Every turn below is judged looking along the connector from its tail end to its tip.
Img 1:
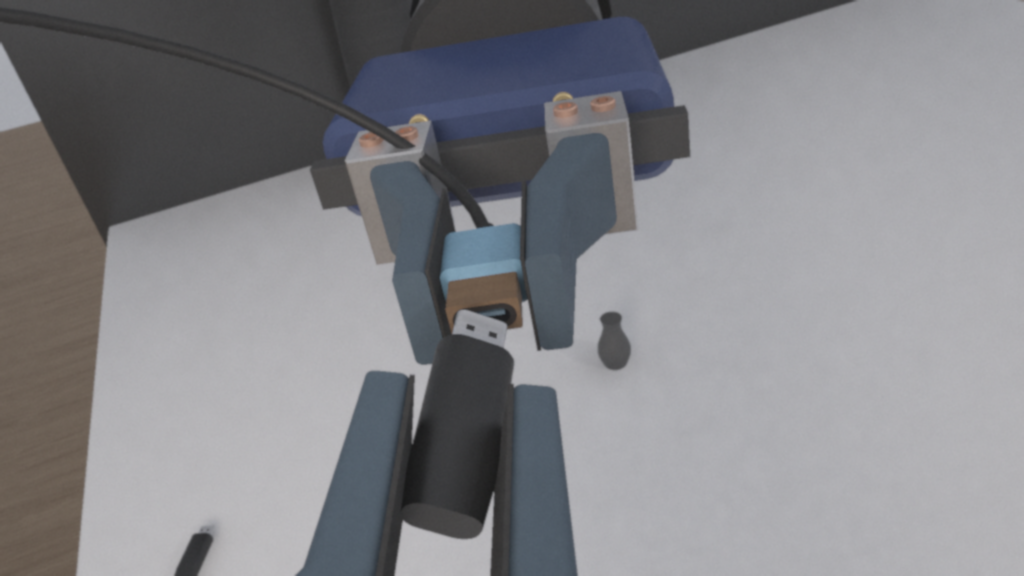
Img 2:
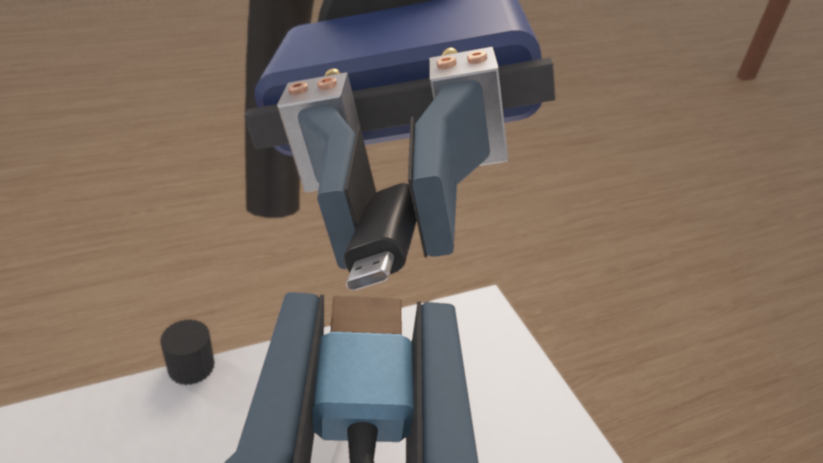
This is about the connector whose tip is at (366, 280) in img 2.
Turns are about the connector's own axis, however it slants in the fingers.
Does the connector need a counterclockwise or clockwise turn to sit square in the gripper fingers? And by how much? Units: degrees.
14 deg counterclockwise
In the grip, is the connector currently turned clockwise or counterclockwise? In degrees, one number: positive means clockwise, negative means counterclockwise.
+14
